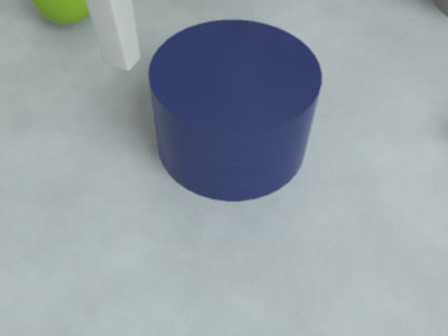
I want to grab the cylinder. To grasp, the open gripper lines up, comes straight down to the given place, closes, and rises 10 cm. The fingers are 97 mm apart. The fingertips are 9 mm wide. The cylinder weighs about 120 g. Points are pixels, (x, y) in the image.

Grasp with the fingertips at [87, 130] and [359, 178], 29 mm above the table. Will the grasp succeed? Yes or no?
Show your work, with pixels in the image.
Way in: clear.
The fingers overlap it by 10 mm from their tips.
They only catch its edge, so the first finger pushes it aside.
Answer: No
